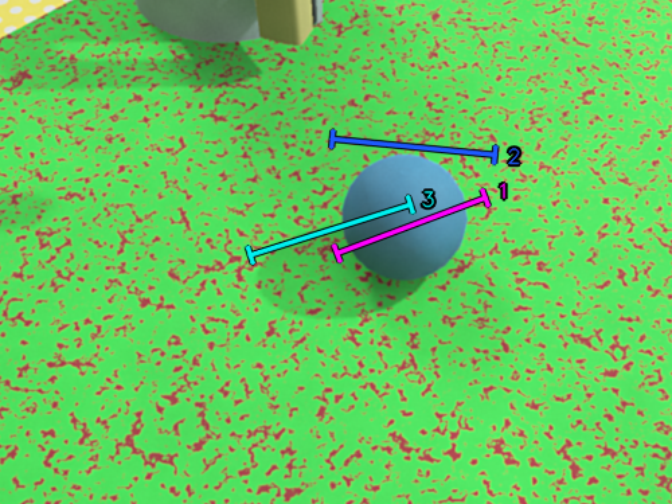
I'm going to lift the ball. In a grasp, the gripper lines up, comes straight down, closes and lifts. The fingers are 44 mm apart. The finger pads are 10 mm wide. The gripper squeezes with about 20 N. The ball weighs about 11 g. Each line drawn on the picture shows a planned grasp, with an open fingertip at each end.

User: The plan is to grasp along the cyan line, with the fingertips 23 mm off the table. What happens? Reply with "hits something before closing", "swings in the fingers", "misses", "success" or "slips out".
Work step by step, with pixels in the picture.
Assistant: Open fingertips: [250, 255] and [410, 204]
Way in: a finger hits the ball at [411, 172].
Answer: hits something before closing
